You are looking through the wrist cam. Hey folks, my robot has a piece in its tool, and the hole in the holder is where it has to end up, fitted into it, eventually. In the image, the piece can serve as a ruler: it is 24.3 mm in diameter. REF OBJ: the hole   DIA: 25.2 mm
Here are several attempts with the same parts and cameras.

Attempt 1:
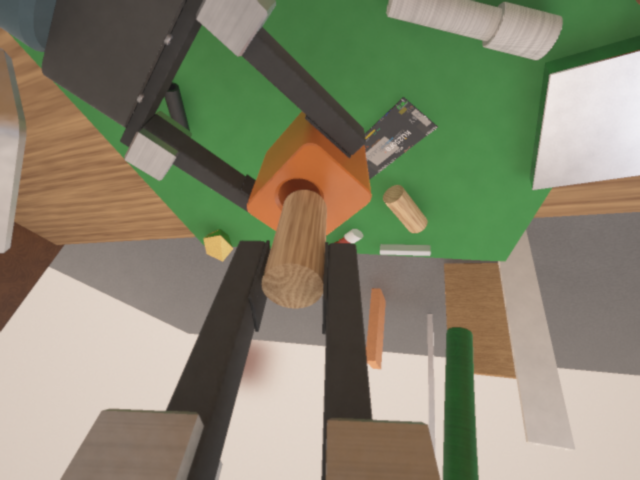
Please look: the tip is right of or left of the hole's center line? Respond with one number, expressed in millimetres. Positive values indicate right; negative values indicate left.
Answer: 4.1

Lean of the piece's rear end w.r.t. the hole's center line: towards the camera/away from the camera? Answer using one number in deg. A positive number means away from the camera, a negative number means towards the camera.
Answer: -7

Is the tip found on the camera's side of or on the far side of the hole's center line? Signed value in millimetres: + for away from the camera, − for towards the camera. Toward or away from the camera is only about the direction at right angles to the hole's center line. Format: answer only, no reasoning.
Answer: -1.3
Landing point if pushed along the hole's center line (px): (306, 198)

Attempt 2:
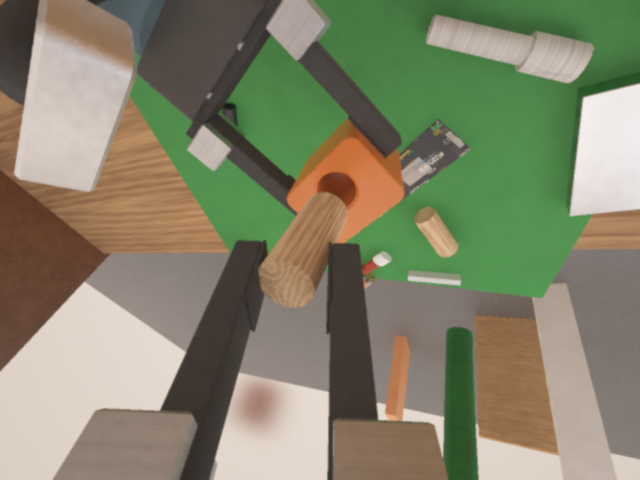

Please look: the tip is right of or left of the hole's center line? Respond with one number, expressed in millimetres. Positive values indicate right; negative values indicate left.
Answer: -2.4

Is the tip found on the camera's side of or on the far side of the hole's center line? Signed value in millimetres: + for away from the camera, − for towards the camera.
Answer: -0.4
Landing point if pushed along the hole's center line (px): (332, 190)

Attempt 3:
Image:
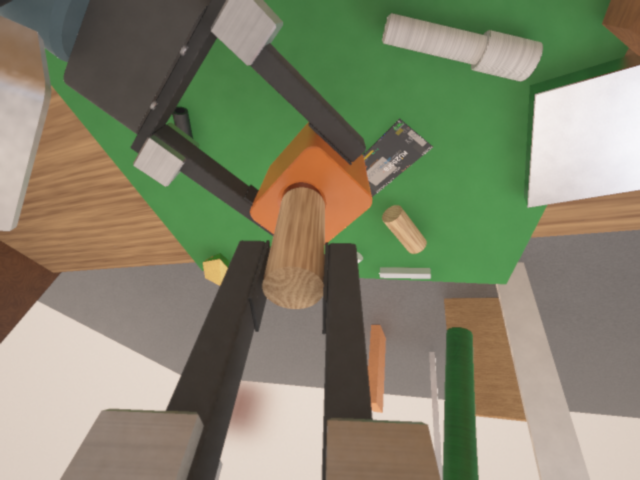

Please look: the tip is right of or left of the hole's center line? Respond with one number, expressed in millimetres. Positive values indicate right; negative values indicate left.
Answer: 1.0

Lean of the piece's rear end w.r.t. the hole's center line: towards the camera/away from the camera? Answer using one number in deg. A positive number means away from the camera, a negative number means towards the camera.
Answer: 2

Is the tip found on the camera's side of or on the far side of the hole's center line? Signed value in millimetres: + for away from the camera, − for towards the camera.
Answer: -5.1
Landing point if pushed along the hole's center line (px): (304, 195)
